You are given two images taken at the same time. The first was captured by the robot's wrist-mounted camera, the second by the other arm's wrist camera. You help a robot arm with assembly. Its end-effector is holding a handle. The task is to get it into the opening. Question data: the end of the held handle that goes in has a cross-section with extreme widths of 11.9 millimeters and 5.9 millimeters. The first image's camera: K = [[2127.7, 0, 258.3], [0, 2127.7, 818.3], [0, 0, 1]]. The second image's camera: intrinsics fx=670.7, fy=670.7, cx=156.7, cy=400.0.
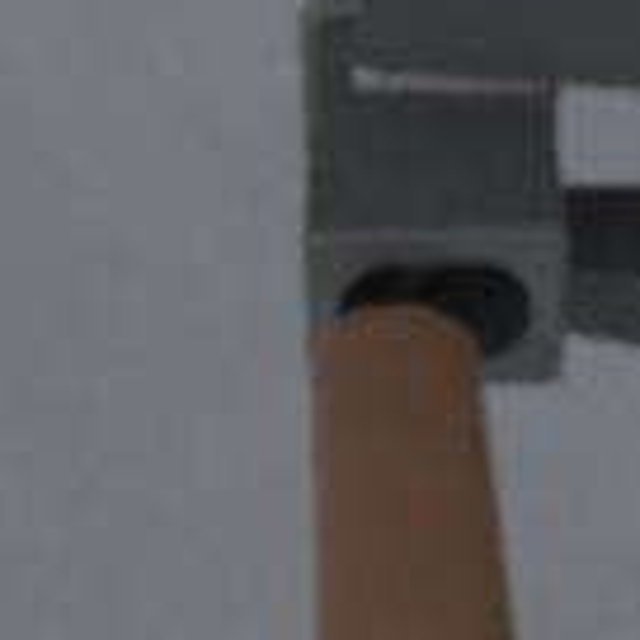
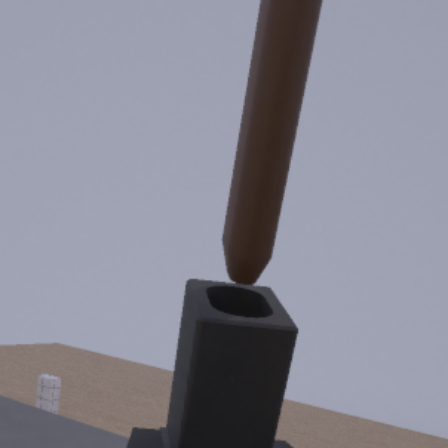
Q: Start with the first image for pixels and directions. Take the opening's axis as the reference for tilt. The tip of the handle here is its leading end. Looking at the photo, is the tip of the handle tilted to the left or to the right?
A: To the left.
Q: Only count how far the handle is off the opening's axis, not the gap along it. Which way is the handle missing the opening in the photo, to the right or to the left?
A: It's missing it to the left.
